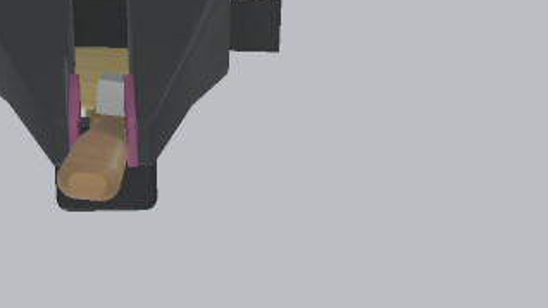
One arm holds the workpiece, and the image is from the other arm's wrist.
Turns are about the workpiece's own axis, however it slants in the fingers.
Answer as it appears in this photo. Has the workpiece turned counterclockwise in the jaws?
no

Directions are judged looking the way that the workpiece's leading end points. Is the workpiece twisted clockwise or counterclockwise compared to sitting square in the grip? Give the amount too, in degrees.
counterclockwise, 6 deg
